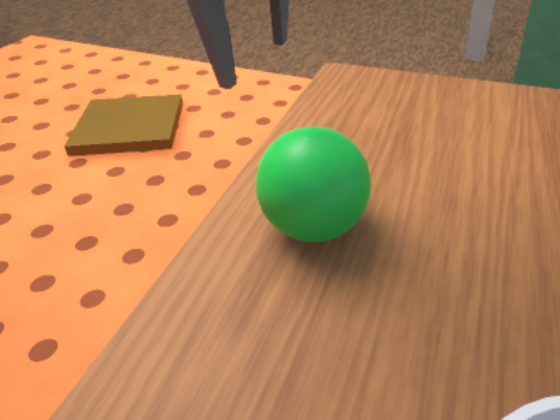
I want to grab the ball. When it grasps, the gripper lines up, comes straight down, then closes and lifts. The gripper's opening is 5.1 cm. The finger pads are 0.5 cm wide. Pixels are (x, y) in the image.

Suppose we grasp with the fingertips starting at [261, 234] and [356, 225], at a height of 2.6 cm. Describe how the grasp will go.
A finger catches its edge, and pushes it aside.
